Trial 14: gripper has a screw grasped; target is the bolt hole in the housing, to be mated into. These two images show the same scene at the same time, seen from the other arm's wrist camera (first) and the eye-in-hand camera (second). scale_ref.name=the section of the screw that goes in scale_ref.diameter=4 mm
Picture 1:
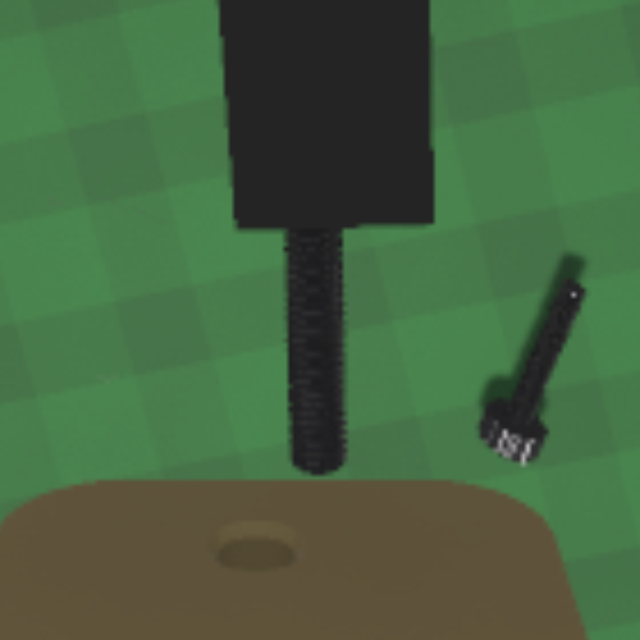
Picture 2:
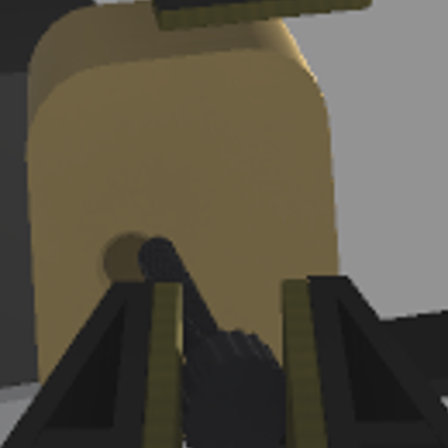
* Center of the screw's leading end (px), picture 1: x=318, y=458
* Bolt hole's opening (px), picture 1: x=256, y=545
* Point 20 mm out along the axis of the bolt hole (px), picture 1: x=256, y=259
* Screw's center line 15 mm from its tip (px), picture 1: x=313, y=256
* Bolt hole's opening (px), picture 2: x=129, y=265
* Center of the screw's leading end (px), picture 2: x=155, y=255
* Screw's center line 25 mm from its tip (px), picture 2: x=234, y=404
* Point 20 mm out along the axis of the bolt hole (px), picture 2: x=144, y=377
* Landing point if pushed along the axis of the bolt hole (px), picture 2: x=149, y=221
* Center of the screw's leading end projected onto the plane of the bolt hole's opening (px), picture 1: x=318, y=562
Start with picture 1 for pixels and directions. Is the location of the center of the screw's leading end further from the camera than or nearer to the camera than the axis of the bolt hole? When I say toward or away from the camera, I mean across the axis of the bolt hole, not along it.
Nearer
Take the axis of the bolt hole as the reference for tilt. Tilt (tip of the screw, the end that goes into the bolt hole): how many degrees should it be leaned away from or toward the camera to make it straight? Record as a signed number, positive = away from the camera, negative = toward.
-10°
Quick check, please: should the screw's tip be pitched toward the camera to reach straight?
Yes
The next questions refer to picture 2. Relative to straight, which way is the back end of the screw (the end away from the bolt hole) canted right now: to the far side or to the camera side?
Far side
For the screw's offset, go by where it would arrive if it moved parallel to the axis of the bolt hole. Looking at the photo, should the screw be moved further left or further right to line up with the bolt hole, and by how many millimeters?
Further left, 3 mm
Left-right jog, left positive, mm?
3 mm
